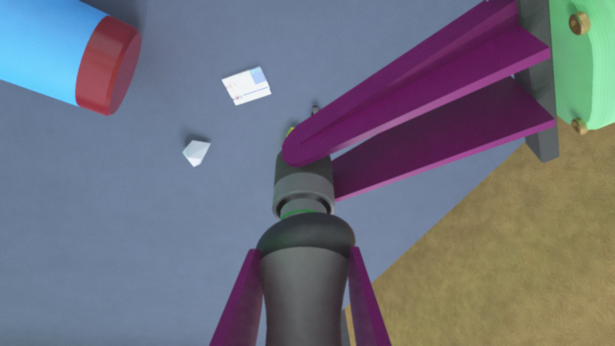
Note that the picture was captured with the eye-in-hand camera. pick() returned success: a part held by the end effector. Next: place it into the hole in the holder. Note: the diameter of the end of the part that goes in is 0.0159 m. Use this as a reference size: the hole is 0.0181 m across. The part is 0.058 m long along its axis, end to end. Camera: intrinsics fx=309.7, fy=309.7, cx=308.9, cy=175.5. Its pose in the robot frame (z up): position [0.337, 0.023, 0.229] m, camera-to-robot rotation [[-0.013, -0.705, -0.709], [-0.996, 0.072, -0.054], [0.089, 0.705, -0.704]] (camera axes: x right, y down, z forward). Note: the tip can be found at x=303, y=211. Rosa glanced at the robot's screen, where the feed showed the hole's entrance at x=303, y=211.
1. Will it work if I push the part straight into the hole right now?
Yes. It's lined up and straight, so guide it straight in.
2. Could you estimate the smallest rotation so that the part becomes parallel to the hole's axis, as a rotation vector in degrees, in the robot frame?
[0, 0, 0]
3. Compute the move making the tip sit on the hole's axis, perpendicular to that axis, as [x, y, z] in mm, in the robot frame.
[0.0, 0.0, 0.0]
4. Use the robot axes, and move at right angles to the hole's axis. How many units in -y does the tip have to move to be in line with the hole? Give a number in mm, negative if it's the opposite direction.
0.0
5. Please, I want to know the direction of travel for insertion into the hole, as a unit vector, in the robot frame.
[0.06, -0.08, -1.00]
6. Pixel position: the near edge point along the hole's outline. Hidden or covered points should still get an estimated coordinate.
x=303, y=195
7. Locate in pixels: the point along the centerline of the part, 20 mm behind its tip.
x=303, y=266
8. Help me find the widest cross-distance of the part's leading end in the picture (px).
43
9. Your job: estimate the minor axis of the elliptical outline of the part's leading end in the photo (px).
25
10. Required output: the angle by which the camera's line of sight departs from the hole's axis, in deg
54.8
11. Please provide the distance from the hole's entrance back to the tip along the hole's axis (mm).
0.2
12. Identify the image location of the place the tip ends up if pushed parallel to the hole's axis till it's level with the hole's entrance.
x=303, y=211
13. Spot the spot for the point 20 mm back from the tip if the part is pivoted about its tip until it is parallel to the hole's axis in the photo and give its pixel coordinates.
x=303, y=266
